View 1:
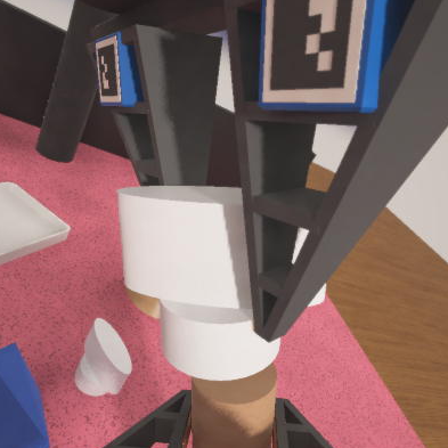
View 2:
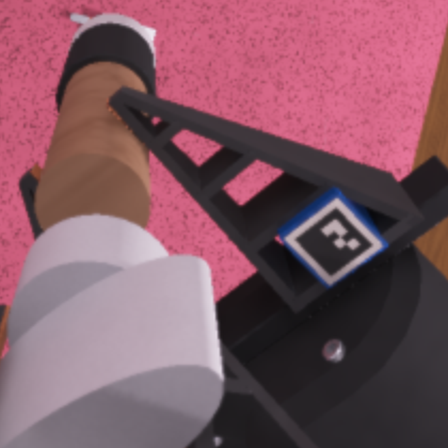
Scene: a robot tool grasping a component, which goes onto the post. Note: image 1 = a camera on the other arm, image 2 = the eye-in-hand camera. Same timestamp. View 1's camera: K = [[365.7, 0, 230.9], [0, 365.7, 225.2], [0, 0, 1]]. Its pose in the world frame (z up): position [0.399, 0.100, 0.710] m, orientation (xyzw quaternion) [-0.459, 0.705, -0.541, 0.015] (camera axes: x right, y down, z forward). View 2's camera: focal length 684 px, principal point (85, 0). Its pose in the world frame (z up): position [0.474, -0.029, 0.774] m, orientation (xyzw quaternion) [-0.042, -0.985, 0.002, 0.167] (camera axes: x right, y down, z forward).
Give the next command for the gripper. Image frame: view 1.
Shift the component 4.0 mm to the right and 6.9 mm away from the viewer. Then guide it straight on.
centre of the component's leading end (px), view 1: (220, 339)
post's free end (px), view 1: (234, 370)
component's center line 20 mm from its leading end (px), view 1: (221, 271)
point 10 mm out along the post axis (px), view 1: (235, 342)
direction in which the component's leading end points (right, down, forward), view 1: [-0.02, 0.95, 0.31]
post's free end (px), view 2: (92, 206)
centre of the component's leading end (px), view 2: (99, 283)
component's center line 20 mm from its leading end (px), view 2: (89, 358)
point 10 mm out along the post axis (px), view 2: (88, 232)
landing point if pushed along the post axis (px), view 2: (103, 237)
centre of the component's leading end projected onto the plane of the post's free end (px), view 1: (219, 387)
